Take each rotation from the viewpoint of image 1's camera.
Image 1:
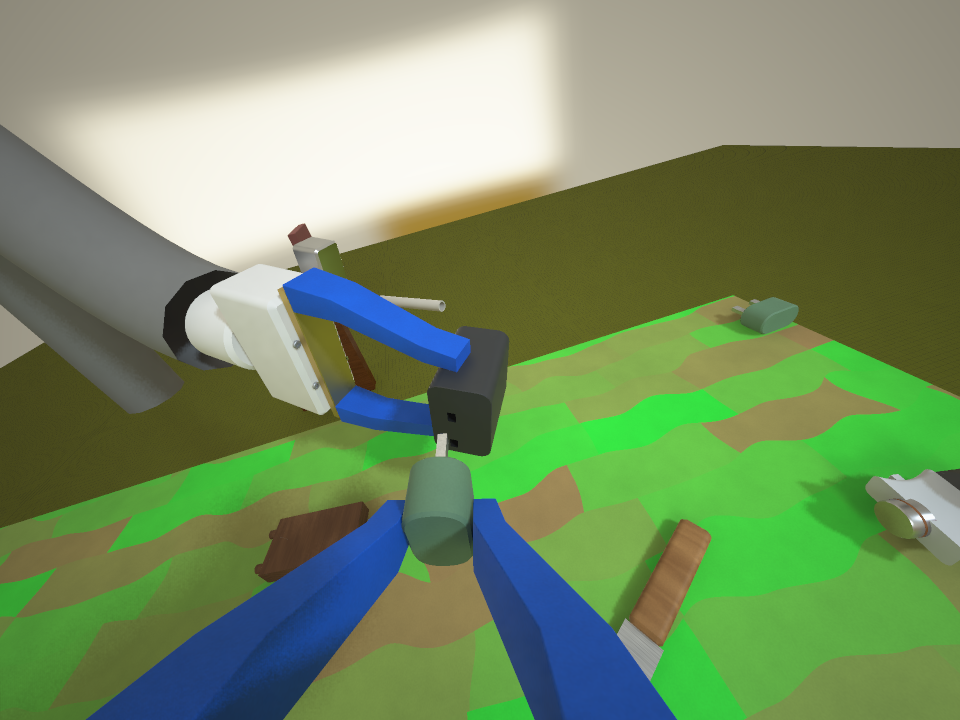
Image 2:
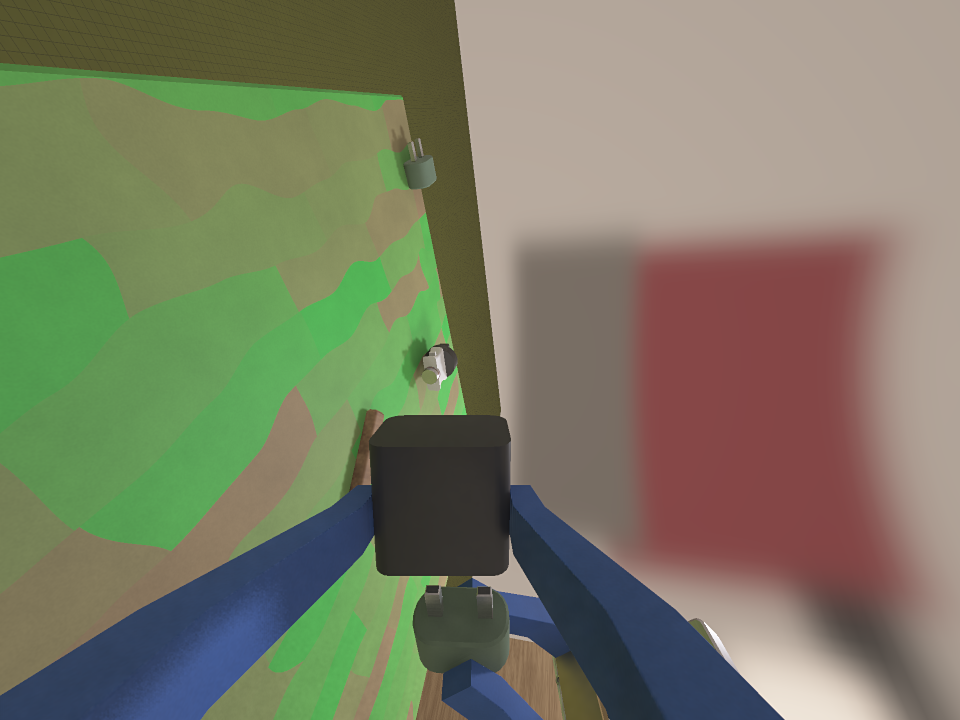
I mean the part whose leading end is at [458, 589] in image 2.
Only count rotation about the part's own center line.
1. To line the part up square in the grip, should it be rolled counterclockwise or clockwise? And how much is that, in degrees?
clockwise, 4 degrees
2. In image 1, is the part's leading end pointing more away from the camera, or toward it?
away
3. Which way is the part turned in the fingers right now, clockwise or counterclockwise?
counterclockwise
